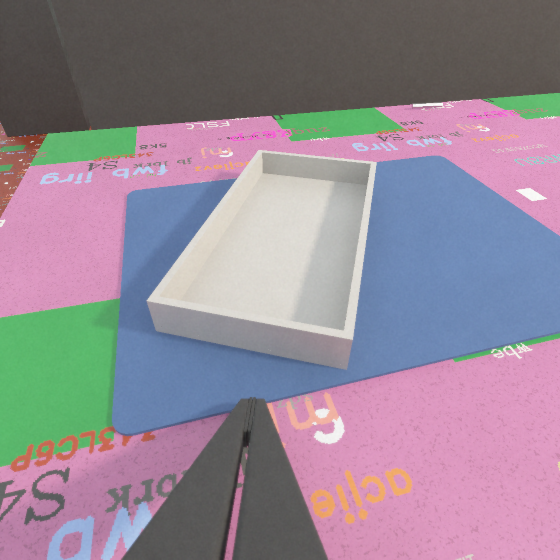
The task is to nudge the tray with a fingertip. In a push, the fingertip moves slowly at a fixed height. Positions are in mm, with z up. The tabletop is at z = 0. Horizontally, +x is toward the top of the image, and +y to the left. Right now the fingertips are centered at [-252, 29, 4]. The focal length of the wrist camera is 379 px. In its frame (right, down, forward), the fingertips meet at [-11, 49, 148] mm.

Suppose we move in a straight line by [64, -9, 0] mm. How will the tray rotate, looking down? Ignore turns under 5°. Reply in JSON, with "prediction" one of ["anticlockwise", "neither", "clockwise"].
{"prediction": "neither"}

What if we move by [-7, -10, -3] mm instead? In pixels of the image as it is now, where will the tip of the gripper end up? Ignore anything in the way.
[277, 424]
